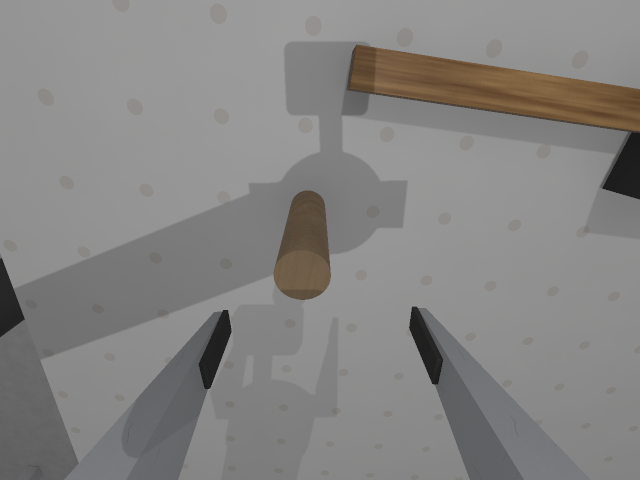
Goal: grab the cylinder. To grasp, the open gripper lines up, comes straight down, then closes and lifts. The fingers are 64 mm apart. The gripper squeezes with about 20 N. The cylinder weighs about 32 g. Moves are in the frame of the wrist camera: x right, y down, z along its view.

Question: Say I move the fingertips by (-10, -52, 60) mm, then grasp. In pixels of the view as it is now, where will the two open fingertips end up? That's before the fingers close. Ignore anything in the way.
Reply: (243, 196) and (359, 194)

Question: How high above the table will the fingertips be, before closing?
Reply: 55 mm

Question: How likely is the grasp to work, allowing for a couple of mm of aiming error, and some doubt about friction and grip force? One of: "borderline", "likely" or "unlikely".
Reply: unlikely

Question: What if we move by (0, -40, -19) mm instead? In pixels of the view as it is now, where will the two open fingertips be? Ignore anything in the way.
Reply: (210, 200) and (429, 196)

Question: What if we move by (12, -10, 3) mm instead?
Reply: (265, 291) and (439, 287)

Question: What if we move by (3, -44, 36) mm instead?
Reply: (258, 208) and (392, 205)

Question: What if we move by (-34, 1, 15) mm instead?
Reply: (157, 312) and (315, 309)
